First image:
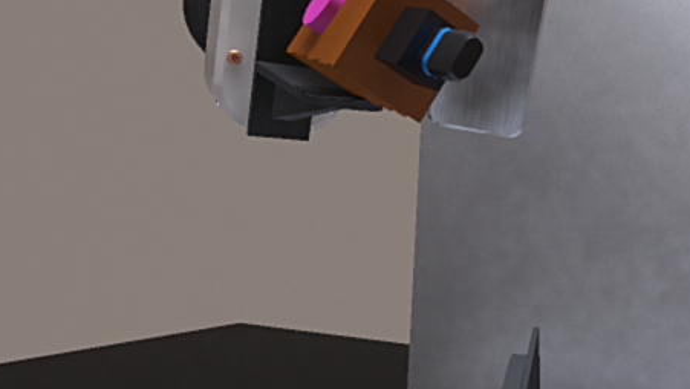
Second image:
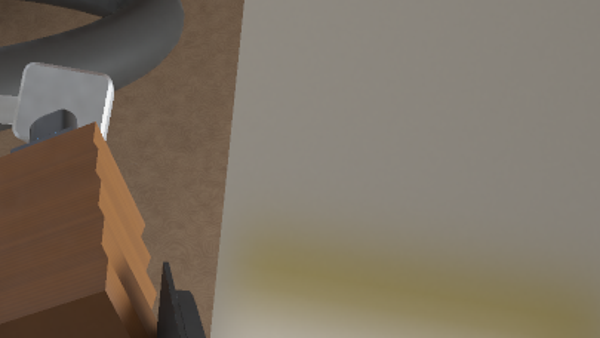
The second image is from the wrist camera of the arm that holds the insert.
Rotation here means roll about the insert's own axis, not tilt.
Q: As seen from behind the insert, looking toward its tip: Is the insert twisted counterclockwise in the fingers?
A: Yes
